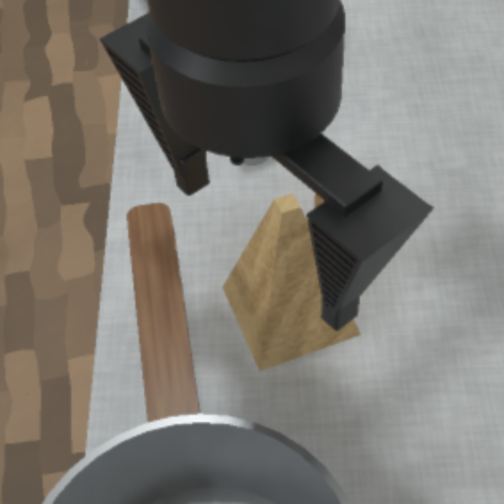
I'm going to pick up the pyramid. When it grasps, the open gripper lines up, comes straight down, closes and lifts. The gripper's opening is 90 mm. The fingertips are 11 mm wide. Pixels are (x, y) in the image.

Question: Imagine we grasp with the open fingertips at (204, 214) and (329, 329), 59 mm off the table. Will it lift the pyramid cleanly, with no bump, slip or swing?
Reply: No.
